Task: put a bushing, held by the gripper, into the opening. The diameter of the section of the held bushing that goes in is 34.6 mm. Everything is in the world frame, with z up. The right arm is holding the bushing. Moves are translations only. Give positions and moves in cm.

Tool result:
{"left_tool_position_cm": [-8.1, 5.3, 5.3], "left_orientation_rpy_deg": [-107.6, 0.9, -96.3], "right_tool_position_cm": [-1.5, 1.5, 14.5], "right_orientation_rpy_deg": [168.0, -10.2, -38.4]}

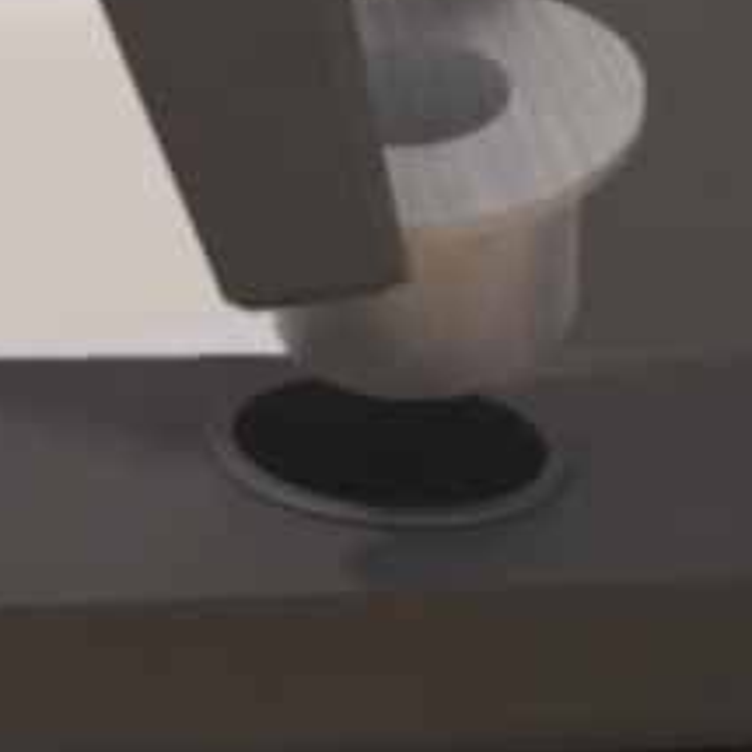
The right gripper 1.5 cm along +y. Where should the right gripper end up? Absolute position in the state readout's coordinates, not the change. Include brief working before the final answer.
Now at [-1.5, 1.5, 14.5]
Move by [0.0, 1.5, 0.0]
x: -1.5 + 0.0 = -1.5
y: 1.5 + 1.5 = 3.0
z: 14.5 + 0.0 = 14.5
So: [-1.5, 3.0, 14.5]

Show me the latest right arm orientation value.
[168.0, -10.2, -38.4]
